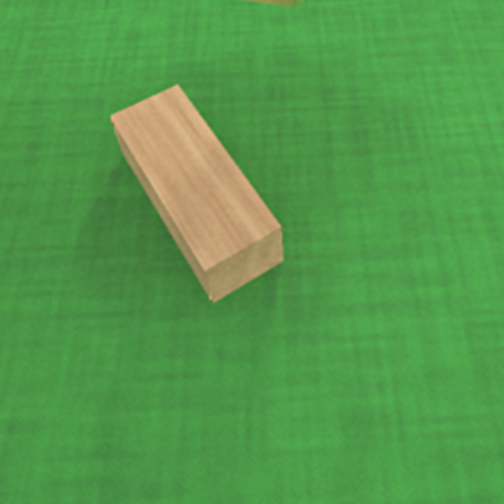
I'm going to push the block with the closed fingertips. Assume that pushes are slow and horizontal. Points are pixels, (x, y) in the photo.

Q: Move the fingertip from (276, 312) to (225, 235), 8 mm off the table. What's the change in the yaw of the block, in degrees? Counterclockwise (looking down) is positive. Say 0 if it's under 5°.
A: 0
